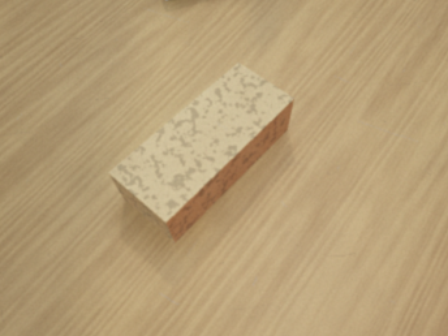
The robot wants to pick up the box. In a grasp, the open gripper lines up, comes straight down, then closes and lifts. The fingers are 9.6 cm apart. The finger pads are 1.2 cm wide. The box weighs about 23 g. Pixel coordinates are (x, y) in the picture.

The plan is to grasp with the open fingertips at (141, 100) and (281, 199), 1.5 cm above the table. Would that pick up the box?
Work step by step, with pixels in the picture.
Way in: clear.
The fingers overlap it by 1.1 cm from their tips.
Width at the pads: 3.7 cm
Once gripped, the pads press on it head-on.
Weight: about 23 g
Center of mass: (207, 149), 0.1 cm horizontally from the middle of where it's gripped
The pads can hold that.
Answer: Yes
